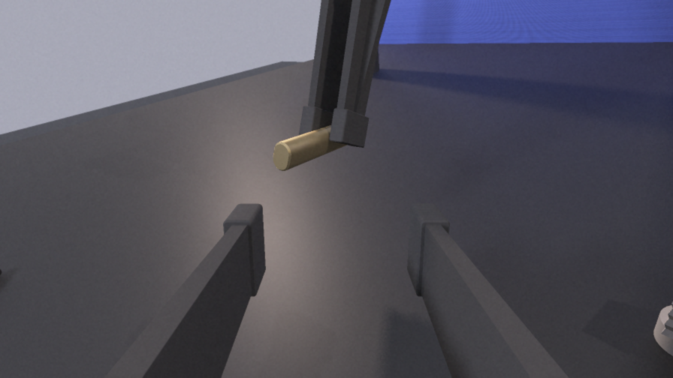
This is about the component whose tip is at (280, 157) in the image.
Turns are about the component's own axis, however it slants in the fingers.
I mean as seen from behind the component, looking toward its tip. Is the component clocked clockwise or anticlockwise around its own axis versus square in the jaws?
anticlockwise
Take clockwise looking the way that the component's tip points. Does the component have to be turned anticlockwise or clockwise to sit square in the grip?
clockwise
